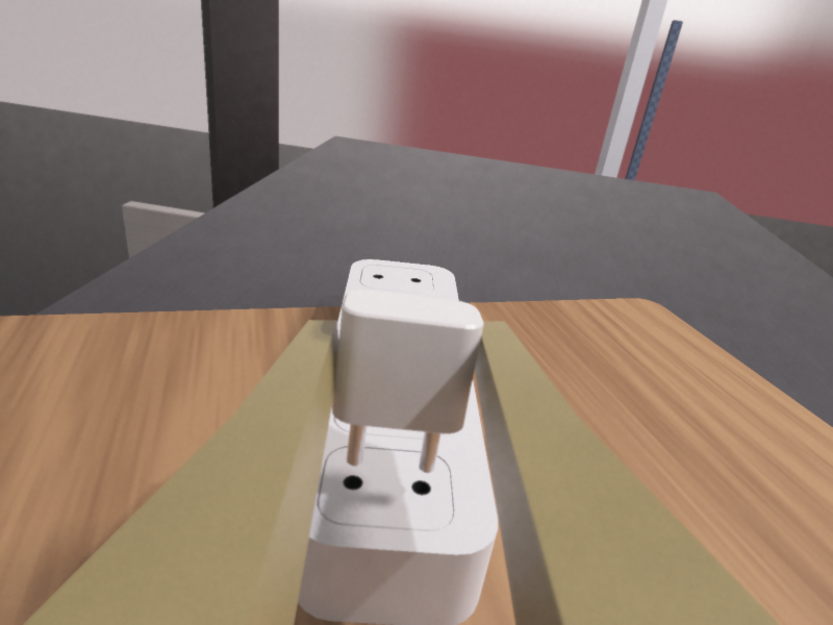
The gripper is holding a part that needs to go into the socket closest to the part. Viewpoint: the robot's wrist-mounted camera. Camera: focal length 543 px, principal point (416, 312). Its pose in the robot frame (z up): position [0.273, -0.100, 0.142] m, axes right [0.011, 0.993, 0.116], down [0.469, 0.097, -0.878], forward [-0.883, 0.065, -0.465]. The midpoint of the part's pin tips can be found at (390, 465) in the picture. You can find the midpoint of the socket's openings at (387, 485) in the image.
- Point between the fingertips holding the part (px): (407, 340)
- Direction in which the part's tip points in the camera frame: [-0.14, 0.93, 0.33]
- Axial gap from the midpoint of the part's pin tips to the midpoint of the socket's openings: 10.8 mm
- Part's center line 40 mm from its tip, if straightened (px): (407, 334)
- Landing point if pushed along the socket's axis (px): (386, 495)
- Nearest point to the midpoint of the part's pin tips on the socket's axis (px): (390, 455)

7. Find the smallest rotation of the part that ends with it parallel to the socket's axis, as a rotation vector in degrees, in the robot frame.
[1, 8, 0]

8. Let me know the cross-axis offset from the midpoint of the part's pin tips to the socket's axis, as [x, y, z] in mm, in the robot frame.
[-3.7, 0.0, 0.0]

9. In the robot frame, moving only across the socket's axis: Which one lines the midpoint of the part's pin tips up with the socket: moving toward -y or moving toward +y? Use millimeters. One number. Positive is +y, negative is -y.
0.0

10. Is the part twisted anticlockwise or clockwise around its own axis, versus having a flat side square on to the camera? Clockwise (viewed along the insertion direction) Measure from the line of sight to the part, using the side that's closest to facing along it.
Anticlockwise

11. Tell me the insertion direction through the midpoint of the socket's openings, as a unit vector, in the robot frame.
[0.00, 0.00, -1.00]

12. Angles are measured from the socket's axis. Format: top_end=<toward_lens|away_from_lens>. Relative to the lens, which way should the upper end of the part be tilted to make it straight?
top_end=toward_lens

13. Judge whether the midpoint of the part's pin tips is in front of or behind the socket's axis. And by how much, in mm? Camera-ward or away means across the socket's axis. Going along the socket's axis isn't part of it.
In front, 3.7 mm
